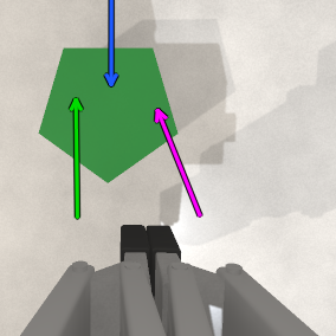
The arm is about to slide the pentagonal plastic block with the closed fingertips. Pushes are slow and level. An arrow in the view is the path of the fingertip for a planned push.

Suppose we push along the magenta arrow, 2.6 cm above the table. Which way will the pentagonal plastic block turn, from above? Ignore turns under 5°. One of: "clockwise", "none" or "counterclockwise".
counterclockwise
